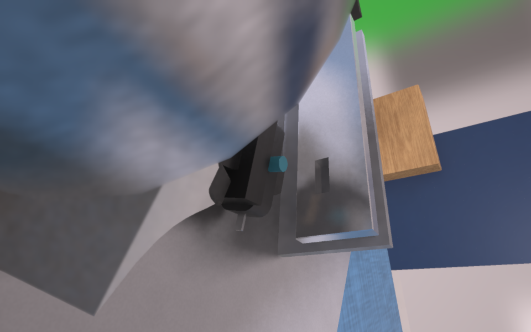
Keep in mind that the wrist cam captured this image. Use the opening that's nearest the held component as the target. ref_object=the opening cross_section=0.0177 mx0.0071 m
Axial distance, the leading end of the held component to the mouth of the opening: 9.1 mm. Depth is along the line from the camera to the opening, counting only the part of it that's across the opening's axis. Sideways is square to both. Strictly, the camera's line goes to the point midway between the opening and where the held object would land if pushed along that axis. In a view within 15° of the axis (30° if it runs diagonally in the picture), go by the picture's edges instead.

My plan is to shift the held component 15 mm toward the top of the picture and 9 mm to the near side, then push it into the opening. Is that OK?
Not yet. Tilt the held component's tail end 4° toward the top of the picture and 4° to the far side, pivoting on its tip. Turn it 12° counterclockwise, as seen from its tail end. Then make that move, and slide it straight in.
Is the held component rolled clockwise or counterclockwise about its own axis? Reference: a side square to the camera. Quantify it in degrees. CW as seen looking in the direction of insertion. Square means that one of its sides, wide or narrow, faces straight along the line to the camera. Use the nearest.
counterclockwise, 26°
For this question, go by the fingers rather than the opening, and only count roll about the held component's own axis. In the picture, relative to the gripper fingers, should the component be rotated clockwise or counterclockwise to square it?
It should be rotated clockwise.
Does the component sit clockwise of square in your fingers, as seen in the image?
No
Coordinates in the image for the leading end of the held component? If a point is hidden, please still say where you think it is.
[279, 181]
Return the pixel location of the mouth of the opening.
[321, 175]
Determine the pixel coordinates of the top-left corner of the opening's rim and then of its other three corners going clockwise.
[314, 160], [328, 157], [329, 191], [315, 194]
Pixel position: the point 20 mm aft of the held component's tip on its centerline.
[254, 166]
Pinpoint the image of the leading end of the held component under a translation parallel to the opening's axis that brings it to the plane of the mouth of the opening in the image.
[289, 189]
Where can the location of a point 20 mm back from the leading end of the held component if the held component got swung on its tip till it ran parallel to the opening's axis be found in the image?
[254, 161]
